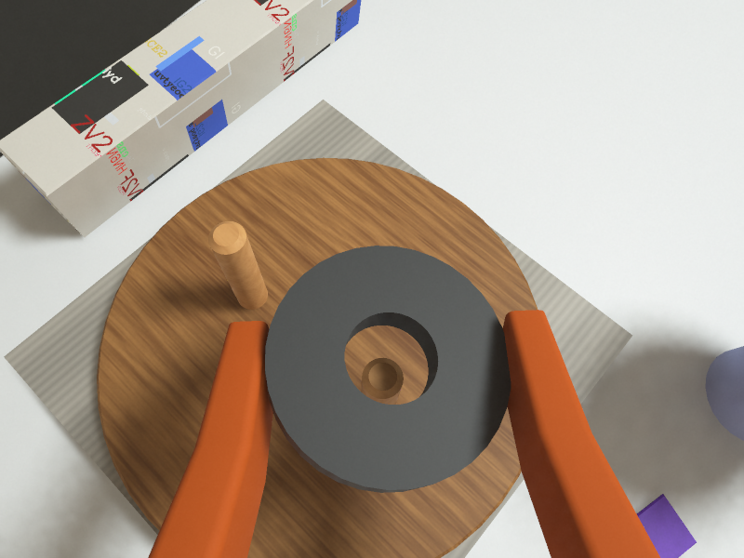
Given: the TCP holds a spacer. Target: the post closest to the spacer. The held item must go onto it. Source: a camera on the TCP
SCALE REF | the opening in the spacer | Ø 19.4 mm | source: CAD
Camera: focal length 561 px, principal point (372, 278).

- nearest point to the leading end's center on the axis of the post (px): (385, 363)
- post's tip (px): (382, 376)
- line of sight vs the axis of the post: 14°
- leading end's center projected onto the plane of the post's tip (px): (382, 380)
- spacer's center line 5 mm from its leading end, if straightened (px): (385, 361)
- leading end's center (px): (384, 367)
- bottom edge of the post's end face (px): (383, 390)
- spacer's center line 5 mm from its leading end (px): (388, 361)

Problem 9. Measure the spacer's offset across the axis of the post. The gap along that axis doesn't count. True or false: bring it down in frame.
False

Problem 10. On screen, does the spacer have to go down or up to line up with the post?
Up
